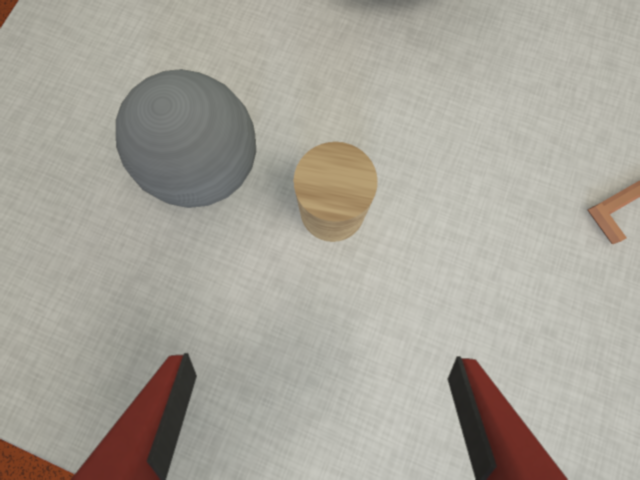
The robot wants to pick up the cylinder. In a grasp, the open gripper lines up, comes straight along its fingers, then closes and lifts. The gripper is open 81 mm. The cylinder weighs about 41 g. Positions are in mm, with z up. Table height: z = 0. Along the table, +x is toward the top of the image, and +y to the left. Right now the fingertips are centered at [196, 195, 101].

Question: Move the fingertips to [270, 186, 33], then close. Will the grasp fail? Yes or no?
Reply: No

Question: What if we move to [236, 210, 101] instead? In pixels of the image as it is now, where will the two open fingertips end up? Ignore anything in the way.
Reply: [157, 238] and [398, 240]

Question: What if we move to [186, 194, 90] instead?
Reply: [207, 389] and [445, 392]
